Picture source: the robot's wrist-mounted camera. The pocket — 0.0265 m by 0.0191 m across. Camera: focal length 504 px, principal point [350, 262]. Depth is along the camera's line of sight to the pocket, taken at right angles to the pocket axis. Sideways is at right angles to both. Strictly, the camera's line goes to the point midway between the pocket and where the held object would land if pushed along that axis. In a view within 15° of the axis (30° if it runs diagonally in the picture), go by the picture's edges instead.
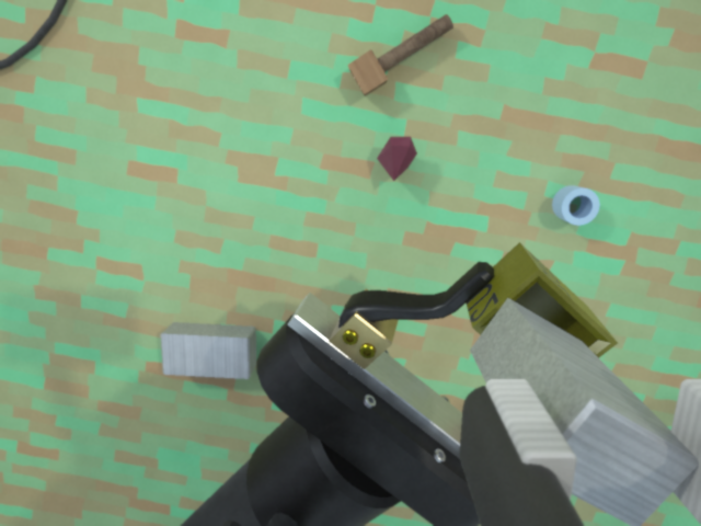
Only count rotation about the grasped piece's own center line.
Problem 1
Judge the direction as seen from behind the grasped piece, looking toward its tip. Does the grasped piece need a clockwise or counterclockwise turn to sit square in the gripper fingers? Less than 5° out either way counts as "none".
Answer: counterclockwise
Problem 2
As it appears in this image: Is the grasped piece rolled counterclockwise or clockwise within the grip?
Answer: clockwise
